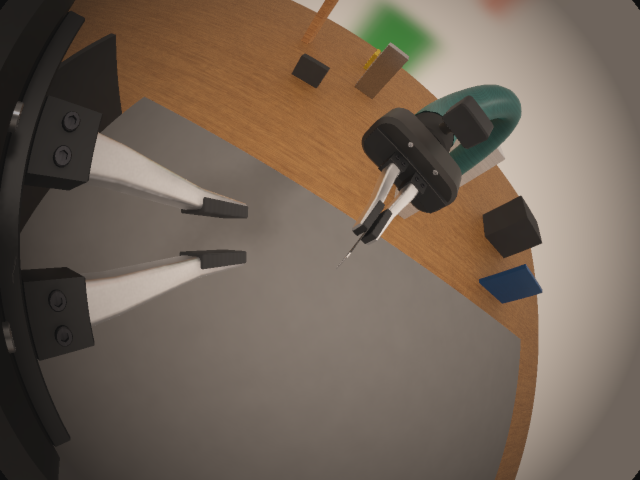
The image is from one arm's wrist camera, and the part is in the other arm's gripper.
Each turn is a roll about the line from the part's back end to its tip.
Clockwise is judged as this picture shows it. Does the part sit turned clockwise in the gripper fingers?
No
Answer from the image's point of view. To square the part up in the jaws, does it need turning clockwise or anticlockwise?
Clockwise
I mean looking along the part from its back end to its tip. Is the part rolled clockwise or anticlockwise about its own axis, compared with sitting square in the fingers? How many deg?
Clockwise, 13 degrees
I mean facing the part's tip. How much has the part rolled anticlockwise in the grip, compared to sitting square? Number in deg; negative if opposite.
13
